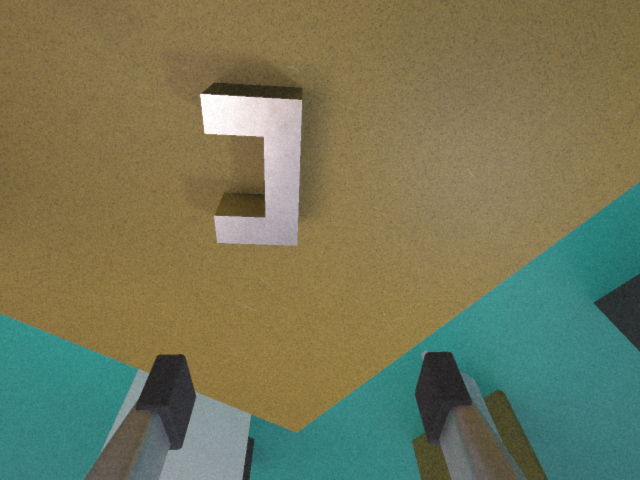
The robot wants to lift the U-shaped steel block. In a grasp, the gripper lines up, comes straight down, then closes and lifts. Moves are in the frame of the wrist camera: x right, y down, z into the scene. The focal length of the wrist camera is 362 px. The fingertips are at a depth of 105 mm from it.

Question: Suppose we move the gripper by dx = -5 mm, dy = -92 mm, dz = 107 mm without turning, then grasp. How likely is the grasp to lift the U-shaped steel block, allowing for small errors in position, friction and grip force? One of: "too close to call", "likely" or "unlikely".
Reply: too close to call
